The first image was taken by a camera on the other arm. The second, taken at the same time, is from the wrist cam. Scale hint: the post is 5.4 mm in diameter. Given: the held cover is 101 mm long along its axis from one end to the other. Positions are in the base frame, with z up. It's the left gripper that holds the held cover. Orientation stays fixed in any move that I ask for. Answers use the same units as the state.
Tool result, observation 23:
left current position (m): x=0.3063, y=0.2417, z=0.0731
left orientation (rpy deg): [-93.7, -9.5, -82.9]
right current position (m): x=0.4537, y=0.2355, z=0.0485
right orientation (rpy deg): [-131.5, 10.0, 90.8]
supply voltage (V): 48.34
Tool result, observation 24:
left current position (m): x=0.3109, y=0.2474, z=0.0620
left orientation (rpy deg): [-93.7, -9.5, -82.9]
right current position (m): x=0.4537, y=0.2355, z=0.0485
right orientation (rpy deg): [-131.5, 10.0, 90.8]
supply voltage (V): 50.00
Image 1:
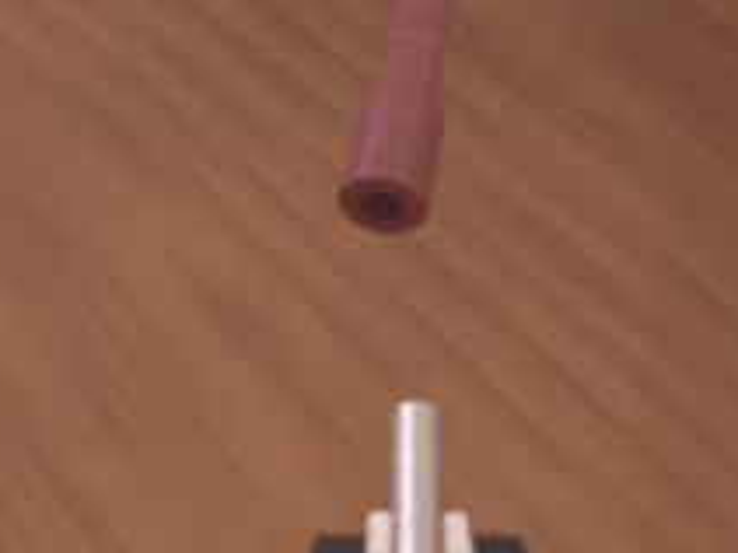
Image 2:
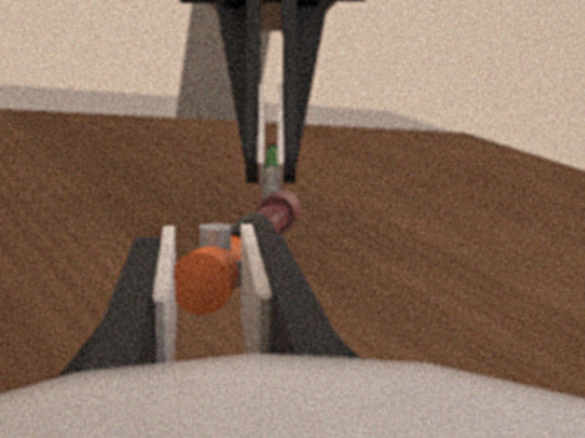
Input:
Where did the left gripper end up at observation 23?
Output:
x=0.3063, y=0.2417, z=0.0731
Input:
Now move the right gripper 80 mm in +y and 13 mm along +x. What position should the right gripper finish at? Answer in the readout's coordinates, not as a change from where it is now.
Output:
x=0.4667, y=0.3155, z=0.0485
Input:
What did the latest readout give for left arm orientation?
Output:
[-93.7, -9.5, -82.9]
